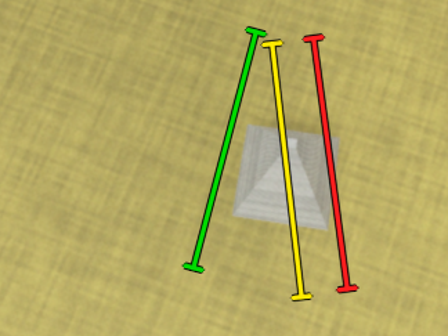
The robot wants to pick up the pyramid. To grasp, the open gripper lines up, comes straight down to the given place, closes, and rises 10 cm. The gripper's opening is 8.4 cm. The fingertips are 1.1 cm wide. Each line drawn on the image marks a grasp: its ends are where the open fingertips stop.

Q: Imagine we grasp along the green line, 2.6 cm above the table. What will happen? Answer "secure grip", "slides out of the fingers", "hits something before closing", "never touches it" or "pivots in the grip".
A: never touches it
